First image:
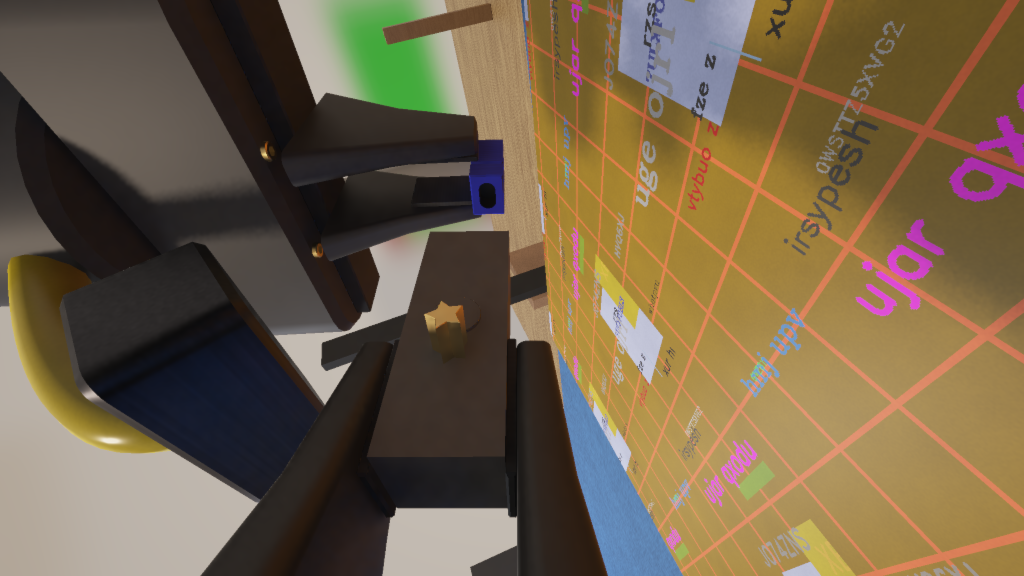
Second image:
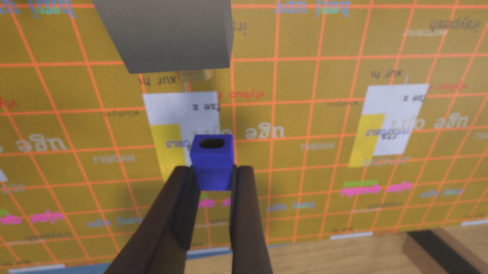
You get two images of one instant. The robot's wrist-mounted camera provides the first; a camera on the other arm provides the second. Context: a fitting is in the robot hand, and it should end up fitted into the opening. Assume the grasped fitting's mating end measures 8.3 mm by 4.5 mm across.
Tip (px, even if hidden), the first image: (474, 249)
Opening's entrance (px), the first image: (487, 196)
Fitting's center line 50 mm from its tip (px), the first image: (450, 439)
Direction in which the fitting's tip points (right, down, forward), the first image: [0.01, -0.67, 0.74]
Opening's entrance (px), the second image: (212, 143)
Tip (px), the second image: (195, 77)
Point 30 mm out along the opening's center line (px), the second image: (196, 51)
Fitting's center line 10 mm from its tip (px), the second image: (183, 30)
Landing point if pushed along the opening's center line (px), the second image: (209, 148)
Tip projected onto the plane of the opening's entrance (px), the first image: (479, 194)
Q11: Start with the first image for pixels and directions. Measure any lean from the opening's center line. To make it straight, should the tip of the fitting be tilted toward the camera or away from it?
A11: The tip should be tilted 3° toward the camera.
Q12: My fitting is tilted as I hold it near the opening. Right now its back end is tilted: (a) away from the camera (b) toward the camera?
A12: b
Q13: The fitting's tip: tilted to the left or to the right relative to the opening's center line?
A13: Right
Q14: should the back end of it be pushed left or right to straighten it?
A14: right
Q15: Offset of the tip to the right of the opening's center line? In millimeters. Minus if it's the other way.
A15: -2.5
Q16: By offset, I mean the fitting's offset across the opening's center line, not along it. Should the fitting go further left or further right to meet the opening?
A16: right
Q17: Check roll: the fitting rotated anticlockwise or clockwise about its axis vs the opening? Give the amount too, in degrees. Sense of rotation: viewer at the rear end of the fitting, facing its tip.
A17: 0 deg
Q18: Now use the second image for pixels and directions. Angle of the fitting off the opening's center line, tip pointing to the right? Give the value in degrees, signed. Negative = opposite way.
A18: 4
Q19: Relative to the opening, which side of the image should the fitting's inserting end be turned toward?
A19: Left
